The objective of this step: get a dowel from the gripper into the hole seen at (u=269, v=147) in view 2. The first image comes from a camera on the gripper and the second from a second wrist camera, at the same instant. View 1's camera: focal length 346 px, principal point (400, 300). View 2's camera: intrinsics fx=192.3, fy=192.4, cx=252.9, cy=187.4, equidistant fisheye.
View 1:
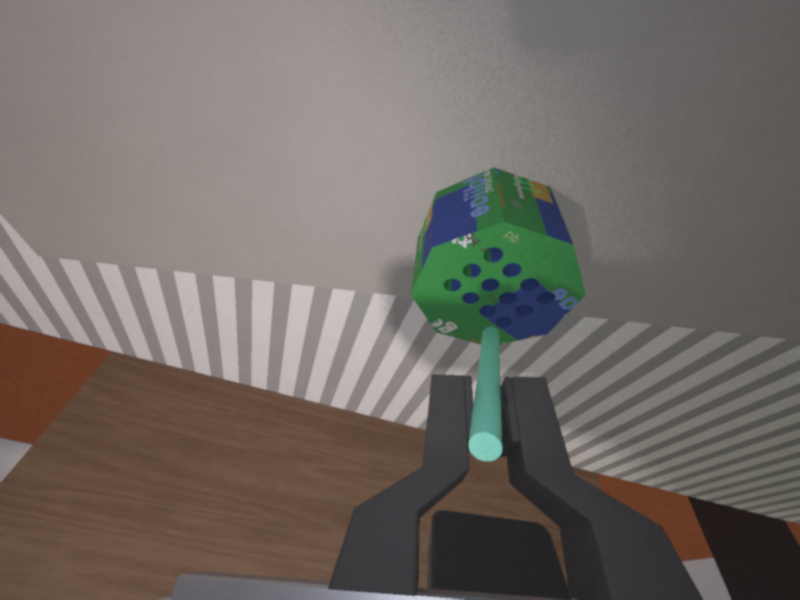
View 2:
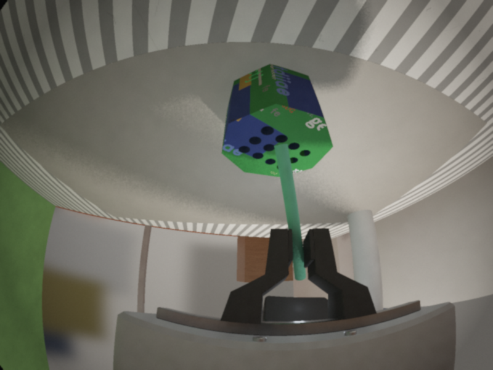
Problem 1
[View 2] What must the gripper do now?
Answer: Swing the dowel's rear end 6 deg left and 32 deg to the near side, pivoting on its leading end. Move the dowel 6 mm left and 12 mm to the far side. Then push it straight in.
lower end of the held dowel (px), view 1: (490, 334)
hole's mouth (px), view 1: (507, 298)
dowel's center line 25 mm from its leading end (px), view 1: (489, 357)
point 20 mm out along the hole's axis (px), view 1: (513, 338)
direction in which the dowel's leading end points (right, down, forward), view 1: [0.26, -0.22, 0.94]
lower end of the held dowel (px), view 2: (280, 145)
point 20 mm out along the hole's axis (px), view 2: (270, 178)
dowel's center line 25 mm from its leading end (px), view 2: (289, 195)
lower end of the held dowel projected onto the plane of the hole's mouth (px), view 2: (279, 132)
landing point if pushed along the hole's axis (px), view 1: (489, 318)
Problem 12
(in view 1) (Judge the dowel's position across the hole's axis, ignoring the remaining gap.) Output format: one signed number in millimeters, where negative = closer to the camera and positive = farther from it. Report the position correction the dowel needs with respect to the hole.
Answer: -11
